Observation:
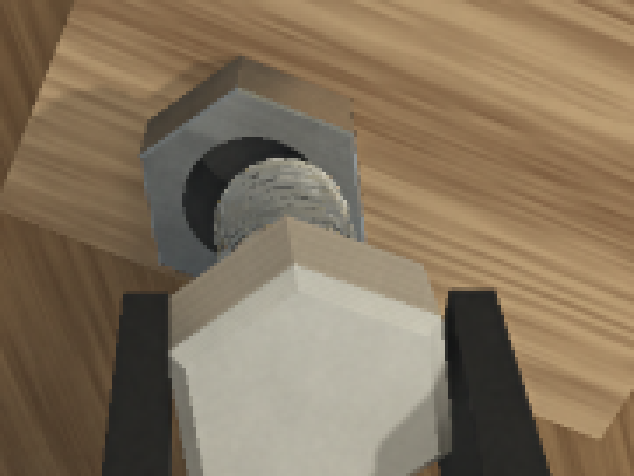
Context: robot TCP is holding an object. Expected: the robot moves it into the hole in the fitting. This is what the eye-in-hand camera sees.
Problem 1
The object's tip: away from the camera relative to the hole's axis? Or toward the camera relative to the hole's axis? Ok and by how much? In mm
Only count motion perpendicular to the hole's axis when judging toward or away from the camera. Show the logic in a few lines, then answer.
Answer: Leading end at (281, 216), hole at (253, 201)
Gap along the axis ≈ 2.4 mm
Pushed straight in, it lands at (281, 207)
Its miss has a component of 4.9 px away from the camera
Scale that way ≈ 7.49 px/mm
Offset = 4.9 / 7.49 = 0.7 mm
Answer: Away, 0.7 mm
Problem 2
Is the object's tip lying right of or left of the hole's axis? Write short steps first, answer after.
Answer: Leading end at (281, 216), hole at (253, 201)
Gap along the axis ≈ 2.4 mm
Pushed straight in, it lands at (281, 207)
Its miss has a component of 28.2 px right
Scale that way ≈ 8.39 px/mm
Offset = 28.2 / 8.39 = 3.4 mm
Answer: Right
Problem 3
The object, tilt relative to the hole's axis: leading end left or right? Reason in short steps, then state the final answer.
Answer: Leading end at (281, 216)
30 mm back along its center line: (303, 348)
If it were straight, that would be at (278, 356)
The difference has a component of 24.6 px right
At about 10.21 px/mm, that's 24.6 / 10.21 = 2.4 mm
Its back end leans asin(2.4 / 30) = 5° that way, so its leading end points left
Answer: Left
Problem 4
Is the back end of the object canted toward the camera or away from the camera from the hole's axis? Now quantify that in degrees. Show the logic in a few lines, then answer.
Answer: Leading end at (281, 216)
30 mm back along its center line: (303, 348)
If it were straight, that would be at (278, 356)
The difference has a component of 8.4 px toward the camera
At about 8.68 px/mm, that's 8.4 / 8.68 = 1.0 mm
Its back end leans asin(1.0 / 30) = 2° that way, so its leading end points away from the camera
Answer: Toward, 2 degrees
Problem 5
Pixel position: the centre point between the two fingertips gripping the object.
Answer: (304, 346)
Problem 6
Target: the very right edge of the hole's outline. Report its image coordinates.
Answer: (324, 204)
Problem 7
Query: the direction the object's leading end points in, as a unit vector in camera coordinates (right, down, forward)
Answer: [-0.01, -0.37, 0.93]
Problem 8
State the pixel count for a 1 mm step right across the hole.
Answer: 8.4
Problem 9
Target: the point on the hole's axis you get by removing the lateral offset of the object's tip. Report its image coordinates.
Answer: (252, 210)
